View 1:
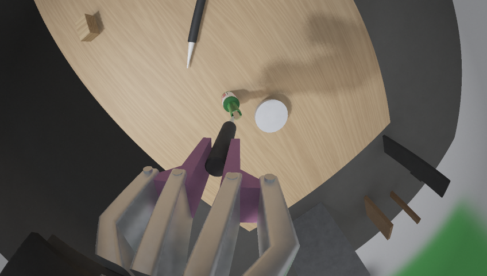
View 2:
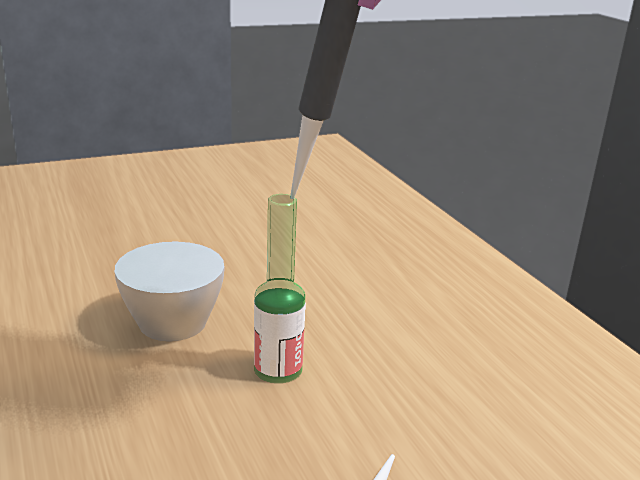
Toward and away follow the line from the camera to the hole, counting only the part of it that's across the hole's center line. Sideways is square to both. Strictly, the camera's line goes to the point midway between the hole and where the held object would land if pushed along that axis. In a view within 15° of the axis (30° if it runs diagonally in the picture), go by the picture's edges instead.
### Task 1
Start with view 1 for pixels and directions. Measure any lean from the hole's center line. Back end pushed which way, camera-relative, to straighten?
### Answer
Away from the camera.
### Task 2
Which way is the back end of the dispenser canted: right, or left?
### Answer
It's canted left.
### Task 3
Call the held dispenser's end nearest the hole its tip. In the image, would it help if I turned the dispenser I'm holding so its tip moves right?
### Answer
No
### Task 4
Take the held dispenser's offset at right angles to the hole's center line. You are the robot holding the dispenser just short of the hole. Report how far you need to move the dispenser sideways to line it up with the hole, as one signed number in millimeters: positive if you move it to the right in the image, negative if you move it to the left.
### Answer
+4.1 mm
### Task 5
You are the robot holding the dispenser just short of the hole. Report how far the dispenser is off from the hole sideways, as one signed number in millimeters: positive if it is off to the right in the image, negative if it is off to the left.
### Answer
-4.1 mm
